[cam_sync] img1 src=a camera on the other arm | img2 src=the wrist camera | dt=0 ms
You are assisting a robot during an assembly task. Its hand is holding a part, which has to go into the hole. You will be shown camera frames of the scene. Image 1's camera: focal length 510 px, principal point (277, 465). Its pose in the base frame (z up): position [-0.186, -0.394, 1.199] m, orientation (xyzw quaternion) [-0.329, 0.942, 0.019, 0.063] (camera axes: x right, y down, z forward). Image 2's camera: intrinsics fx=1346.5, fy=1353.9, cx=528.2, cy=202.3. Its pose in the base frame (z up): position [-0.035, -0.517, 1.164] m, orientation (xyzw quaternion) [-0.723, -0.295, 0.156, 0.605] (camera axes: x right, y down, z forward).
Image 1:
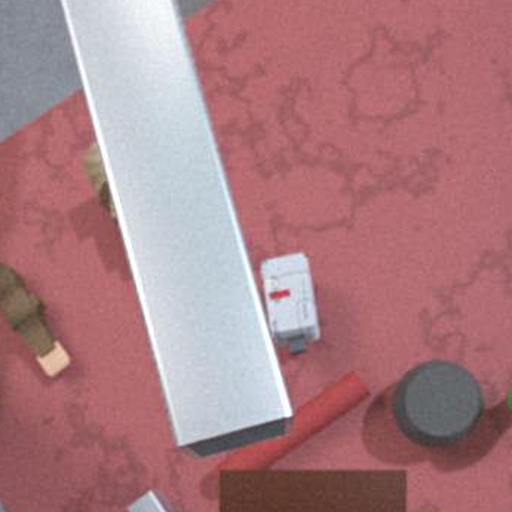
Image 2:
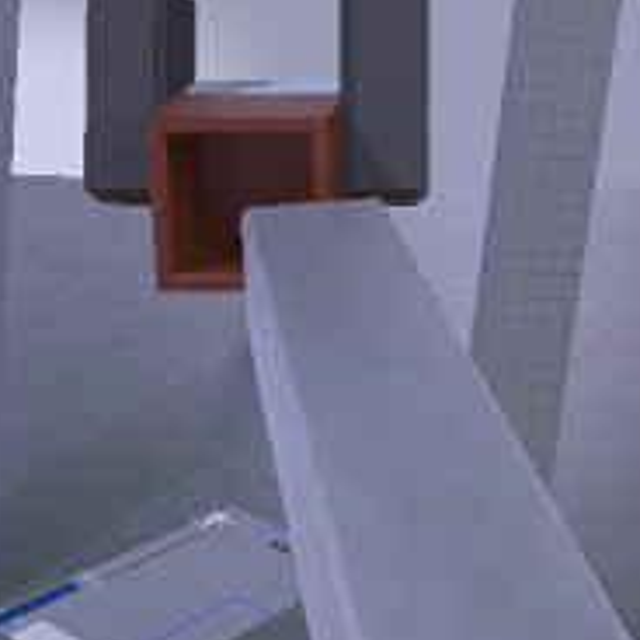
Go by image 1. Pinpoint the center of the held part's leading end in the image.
(240, 439)

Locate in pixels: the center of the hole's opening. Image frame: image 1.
(307, 471)

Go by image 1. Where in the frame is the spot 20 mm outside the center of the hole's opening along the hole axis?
(306, 349)

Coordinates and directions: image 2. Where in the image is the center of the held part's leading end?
(316, 270)

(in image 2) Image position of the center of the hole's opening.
(240, 205)

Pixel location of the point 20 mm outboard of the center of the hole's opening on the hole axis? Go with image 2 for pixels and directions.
(209, 244)

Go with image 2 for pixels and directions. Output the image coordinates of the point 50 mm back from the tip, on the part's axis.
(375, 431)

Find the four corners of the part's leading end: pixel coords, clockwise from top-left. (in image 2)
(240, 208), (384, 197), (387, 328), (248, 342)

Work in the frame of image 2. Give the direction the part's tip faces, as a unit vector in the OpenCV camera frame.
[-0.27, -0.30, 0.91]

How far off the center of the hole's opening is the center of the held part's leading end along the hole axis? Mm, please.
5.8 mm

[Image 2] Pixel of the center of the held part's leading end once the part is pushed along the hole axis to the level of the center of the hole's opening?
(322, 258)

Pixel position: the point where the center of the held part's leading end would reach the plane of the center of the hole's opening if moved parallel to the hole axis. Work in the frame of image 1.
(240, 472)

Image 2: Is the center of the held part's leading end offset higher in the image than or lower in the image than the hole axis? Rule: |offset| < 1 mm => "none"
lower

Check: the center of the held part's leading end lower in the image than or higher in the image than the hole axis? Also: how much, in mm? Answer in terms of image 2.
lower, 7.9 mm

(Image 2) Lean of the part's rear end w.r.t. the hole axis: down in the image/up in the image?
down

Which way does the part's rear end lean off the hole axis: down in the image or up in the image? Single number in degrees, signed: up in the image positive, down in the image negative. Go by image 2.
-3.8

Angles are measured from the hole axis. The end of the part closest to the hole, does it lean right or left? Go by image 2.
It leans left.

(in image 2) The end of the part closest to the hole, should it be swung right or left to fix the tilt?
It should be swung right.

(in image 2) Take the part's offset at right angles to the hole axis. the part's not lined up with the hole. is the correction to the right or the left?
to the left

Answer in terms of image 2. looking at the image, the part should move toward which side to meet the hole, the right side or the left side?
the left side

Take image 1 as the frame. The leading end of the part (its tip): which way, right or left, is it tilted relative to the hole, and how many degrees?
Right, 15.5°
